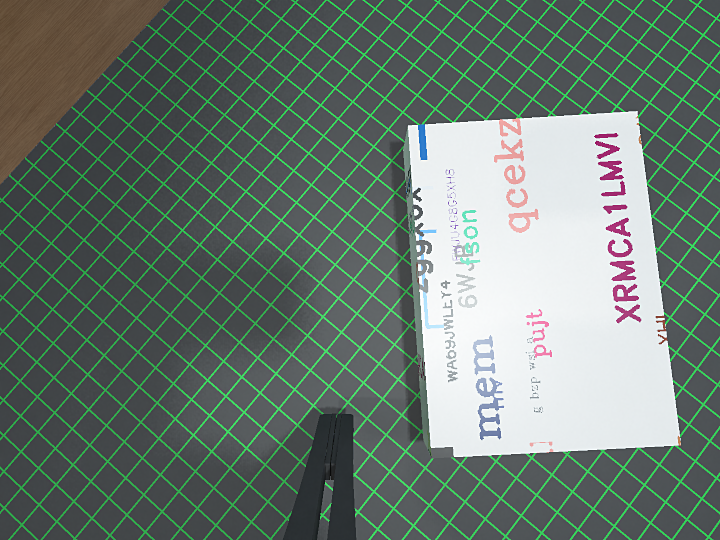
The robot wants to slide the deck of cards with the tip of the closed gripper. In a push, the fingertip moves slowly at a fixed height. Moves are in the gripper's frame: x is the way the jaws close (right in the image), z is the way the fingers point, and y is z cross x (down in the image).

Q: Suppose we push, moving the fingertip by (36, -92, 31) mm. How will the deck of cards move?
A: It slides, and turns clockwise by about 15° (seen from above).
